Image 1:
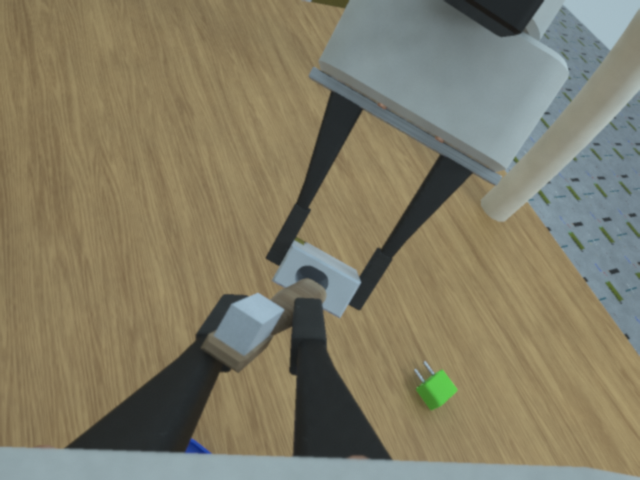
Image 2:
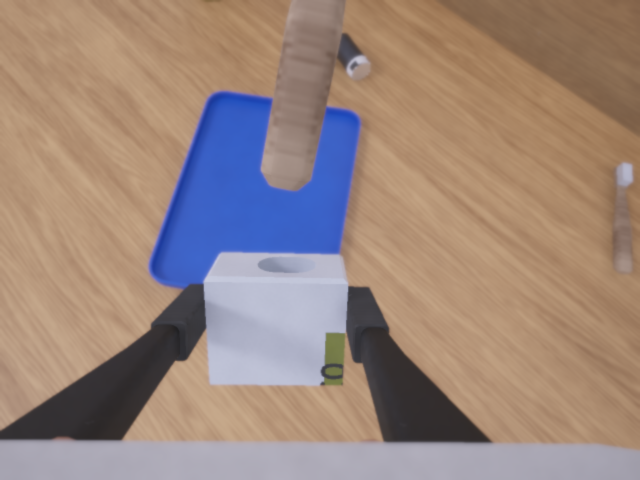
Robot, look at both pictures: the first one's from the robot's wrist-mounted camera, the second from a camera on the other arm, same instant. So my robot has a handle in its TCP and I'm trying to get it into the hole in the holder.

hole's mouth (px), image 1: (311, 280)
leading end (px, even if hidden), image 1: (312, 291)
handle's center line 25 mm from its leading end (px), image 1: (302, 298)
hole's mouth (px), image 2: (287, 264)
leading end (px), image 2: (283, 186)
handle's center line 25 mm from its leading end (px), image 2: (298, 106)
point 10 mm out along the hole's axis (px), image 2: (287, 236)
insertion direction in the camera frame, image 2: [-0.03, 0.95, 0.31]
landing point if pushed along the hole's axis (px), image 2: (283, 265)
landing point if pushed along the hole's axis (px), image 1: (314, 280)

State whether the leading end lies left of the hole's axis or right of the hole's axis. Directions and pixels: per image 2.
left

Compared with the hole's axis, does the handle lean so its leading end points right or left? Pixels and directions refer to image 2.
left

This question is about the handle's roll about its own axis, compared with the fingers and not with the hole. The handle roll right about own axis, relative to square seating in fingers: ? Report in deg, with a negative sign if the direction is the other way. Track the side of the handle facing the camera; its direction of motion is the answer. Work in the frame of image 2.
-27.3
